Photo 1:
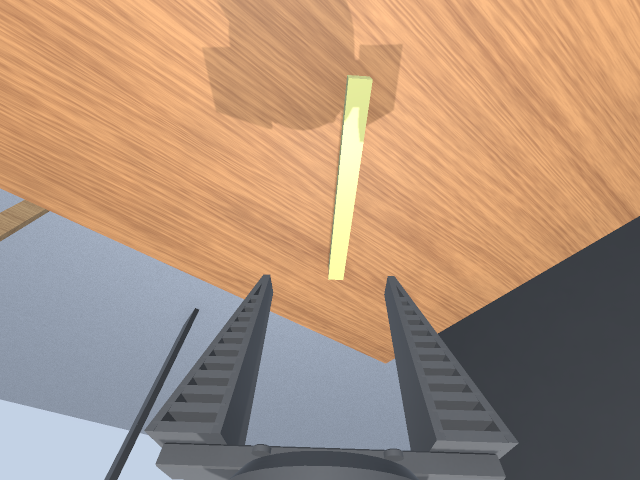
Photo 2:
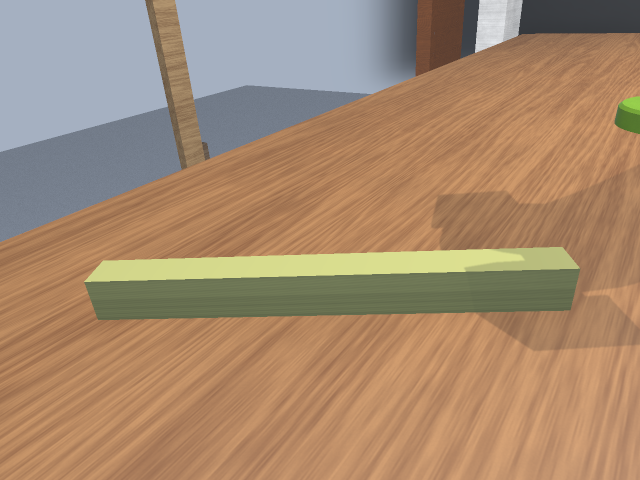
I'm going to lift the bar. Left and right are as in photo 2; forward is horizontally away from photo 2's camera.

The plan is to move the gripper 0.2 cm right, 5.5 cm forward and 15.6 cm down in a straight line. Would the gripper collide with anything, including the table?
No
